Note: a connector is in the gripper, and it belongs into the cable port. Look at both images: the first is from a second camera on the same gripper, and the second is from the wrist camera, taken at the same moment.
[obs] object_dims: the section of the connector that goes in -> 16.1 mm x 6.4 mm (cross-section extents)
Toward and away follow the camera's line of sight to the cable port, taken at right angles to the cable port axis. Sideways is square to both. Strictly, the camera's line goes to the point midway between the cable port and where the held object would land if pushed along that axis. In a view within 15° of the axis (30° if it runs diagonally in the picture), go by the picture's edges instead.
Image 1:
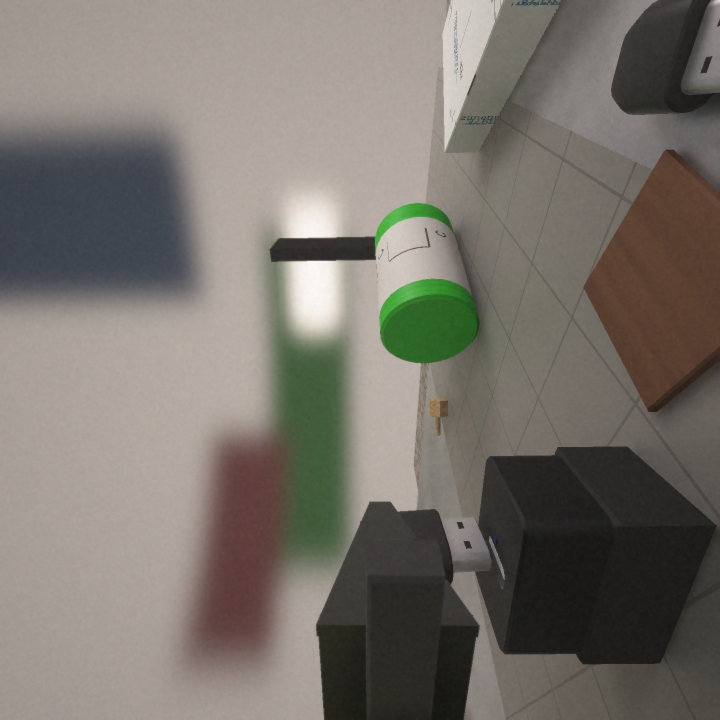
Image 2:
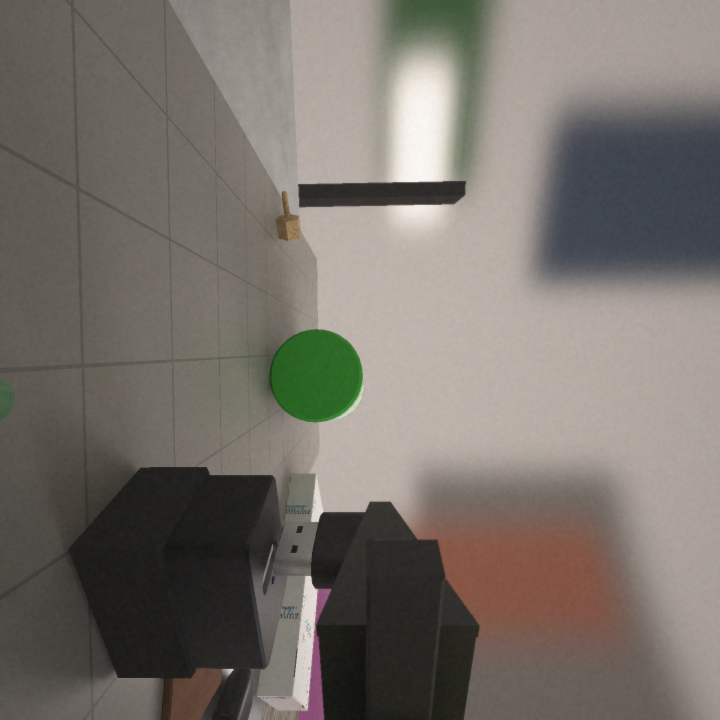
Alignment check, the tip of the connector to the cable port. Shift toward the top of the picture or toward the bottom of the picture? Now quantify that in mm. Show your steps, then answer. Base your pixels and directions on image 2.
Leading end at (280, 547), cable port at (270, 564)
Gap along the axis ≈ 1.7 mm
Pushed straight in, it lands at (274, 547)
Its miss has a component of 17.2 px toward the top of the picture
Scale that way ≈ 3.94 px/mm
Offset = 17.2 / 3.94 = 4.4 mm
Answer: Down, 4.4 mm
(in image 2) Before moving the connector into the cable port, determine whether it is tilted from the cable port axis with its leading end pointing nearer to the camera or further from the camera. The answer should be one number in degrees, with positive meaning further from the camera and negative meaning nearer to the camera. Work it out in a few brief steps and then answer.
If it were straight, the connector would be seen about 78° from end-on
It's seen about 75° from end-on
Its tail end leans 78 - 75 = 3° nearer to the camera, so its leading end points further from the camera
Answer: 3
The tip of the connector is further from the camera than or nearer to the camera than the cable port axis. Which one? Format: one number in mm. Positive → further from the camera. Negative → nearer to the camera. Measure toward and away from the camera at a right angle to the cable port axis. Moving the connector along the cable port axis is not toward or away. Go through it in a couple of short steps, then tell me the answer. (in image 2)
Image 2: leading end at (280, 547), cable port at (270, 564)
Image 1: leading end at (481, 542), cable port at (493, 557)
Let g be the gap along the axis, d the offset away from image 2's camera, and s the offset downward in image 2
s ≈ -4.4 mm
In image 2 it looks 2.5 mm out along the axis: 0.97 g + 0.23 d = 2.5
In image 1 it looks -3.9 mm across the axis (down is positive): -0.99 d + 0.12 s = -3.9
Solving: g = 1.8 mm, d = 3.4 mm
Answer: 3.4
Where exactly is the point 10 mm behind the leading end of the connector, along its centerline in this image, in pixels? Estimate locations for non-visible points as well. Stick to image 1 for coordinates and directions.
(446, 544)
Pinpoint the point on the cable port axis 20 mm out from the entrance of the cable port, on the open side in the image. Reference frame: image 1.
(420, 557)
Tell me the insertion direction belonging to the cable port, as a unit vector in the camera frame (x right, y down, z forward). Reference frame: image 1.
[1.00, -0.02, -0.01]
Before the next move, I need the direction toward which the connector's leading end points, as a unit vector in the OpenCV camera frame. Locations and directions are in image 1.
[1.00, -0.06, 0.02]
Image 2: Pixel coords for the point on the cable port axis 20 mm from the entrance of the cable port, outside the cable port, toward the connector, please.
(341, 564)
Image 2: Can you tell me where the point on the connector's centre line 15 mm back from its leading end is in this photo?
(331, 547)
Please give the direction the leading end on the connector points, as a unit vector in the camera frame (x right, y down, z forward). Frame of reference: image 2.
[-1.00, 0.02, 0.07]
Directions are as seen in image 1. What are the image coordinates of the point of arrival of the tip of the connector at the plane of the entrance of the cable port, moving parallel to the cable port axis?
(487, 541)
